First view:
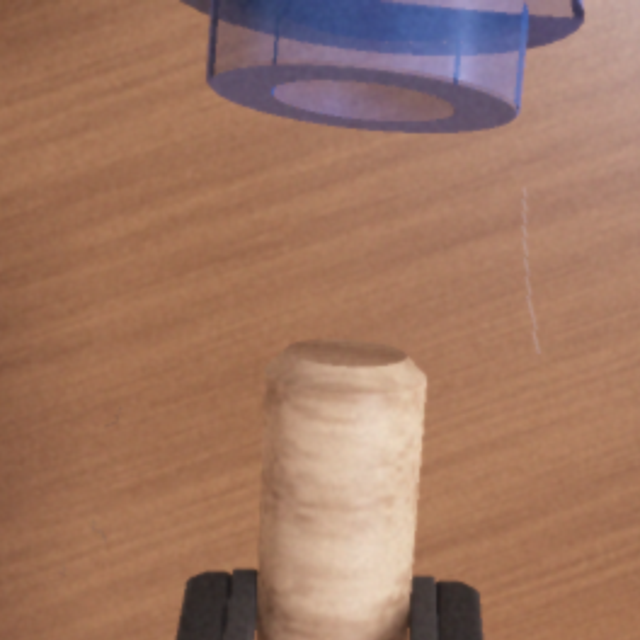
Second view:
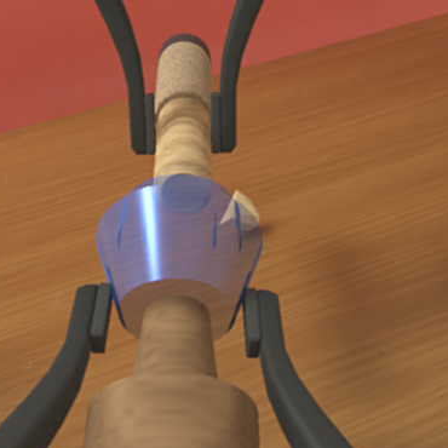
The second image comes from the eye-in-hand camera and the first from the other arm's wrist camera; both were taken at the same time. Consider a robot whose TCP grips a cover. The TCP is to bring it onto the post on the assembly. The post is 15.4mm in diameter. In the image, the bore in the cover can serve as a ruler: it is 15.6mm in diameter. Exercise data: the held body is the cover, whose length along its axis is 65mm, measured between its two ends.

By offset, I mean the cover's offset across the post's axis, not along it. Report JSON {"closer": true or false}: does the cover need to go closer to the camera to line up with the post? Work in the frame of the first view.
{"closer": false}
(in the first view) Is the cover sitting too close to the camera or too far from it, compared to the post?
Too close
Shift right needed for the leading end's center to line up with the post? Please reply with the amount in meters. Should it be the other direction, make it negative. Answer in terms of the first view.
-0.0003
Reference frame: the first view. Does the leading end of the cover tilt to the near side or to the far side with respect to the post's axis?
Near side
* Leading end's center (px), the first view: (363, 102)
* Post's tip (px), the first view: (346, 352)
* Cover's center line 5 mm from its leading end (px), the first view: (368, 40)
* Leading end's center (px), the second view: (180, 217)
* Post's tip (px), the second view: (183, 193)
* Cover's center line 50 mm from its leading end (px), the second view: (173, 419)
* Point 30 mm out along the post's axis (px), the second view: (182, 260)
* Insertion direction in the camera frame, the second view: [-0.03, -0.60, 0.80]
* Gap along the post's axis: 0.0230 m
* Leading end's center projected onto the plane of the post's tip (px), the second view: (181, 168)
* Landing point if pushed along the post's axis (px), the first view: (348, 370)
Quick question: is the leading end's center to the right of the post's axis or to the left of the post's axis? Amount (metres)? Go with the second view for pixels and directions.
Left, 0.0005 m
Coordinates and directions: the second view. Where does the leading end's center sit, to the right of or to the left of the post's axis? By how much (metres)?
Left, 0.0005 m
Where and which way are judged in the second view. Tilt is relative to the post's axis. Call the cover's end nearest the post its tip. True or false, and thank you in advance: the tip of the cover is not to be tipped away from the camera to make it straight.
False
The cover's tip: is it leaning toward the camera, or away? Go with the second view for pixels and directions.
toward
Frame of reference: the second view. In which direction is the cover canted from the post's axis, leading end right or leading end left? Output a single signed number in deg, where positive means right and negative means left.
1
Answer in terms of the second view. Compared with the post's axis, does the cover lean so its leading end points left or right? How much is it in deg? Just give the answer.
Right, 1°
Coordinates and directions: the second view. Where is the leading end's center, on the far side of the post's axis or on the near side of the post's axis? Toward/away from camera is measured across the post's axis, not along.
Near side
